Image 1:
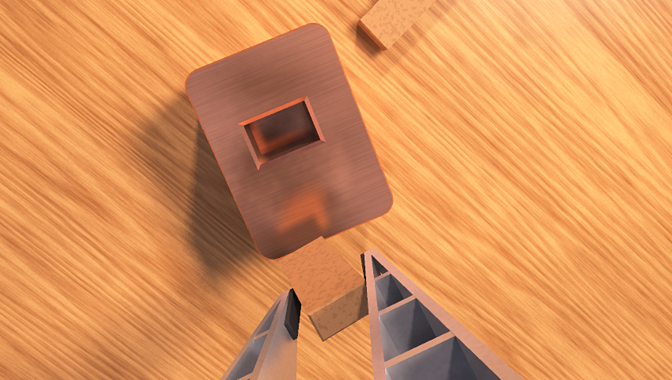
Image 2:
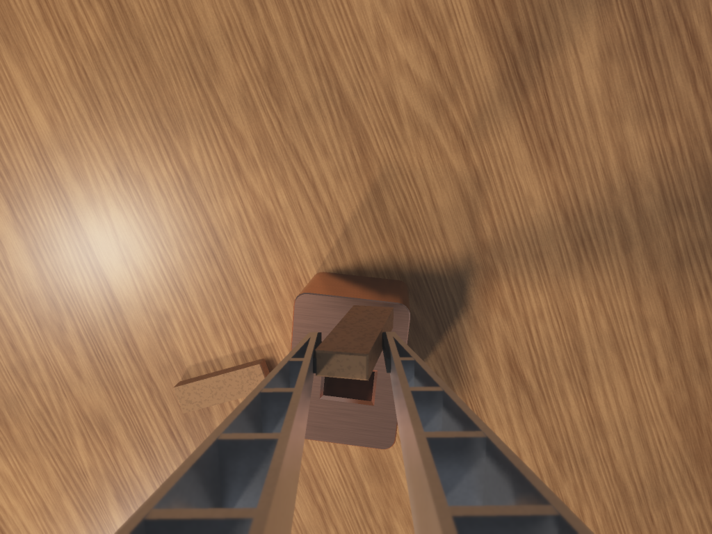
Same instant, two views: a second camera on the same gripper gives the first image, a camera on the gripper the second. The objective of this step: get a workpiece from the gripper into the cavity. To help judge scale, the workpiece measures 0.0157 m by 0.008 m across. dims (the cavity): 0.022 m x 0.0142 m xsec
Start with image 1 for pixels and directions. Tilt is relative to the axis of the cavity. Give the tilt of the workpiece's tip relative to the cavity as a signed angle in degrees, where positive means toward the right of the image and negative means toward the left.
-7°
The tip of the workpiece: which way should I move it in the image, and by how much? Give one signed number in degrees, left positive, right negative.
-7°
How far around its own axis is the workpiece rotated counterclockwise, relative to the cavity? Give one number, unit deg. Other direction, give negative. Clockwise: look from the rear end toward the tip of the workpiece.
5
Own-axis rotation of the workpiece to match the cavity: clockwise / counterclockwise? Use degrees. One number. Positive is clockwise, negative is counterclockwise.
5
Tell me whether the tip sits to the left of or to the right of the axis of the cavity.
Right
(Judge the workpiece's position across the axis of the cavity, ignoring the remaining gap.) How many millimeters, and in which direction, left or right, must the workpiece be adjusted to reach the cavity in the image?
7 mm, left
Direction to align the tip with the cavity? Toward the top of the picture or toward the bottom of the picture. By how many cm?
3.9 cm up
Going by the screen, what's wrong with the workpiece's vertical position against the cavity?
It's low
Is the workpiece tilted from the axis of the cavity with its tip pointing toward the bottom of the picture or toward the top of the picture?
Down
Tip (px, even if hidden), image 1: [305, 258]
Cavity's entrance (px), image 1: [282, 133]
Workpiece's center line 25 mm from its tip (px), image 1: [321, 279]
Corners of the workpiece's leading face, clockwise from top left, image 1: [280, 260], [320, 237], [330, 255], [290, 279]
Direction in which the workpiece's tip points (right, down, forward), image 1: [-0.22, -0.12, 0.97]
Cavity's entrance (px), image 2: [348, 384]
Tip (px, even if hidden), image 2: [373, 315]
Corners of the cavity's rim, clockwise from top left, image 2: [325, 366], [374, 373], [371, 402], [322, 396]
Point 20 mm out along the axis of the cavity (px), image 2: [343, 406]
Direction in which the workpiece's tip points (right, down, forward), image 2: [0.21, -0.18, 0.96]
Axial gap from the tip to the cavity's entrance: 1.7 cm
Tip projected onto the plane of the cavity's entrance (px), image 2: [375, 304]
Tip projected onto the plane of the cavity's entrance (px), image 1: [303, 244]
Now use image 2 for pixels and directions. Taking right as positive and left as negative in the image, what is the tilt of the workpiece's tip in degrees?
7°
